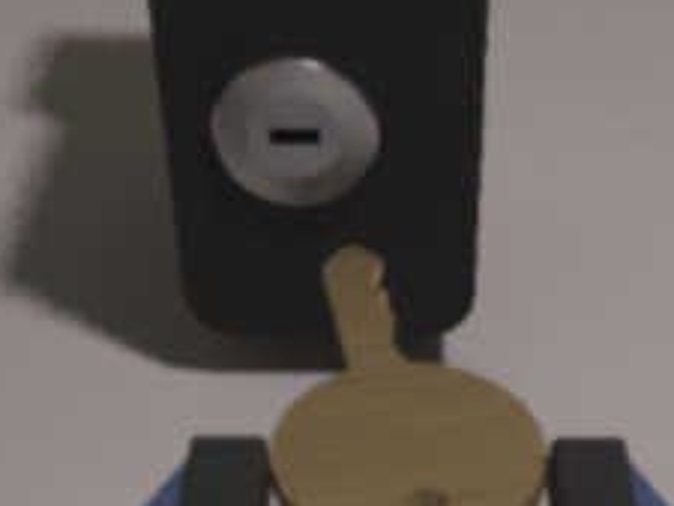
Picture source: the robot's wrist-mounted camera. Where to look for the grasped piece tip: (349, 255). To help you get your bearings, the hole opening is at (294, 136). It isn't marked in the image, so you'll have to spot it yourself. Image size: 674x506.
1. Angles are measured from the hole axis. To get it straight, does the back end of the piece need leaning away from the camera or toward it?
Away from the camera

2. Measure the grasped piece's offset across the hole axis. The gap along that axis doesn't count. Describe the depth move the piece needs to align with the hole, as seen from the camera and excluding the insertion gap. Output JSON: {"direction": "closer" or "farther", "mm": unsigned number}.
{"direction": "farther", "mm": 5.5}

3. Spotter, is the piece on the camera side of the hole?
Yes

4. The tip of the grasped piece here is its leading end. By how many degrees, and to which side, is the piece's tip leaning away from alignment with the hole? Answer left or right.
11 degrees, left
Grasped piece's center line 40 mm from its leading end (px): (417, 488)
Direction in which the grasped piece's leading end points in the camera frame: [-0.22, -0.65, 0.73]
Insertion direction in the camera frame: [-0.03, -0.66, 0.75]
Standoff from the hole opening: 35.1 mm
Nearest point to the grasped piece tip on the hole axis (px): (275, 287)
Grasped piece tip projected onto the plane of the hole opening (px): (358, 107)
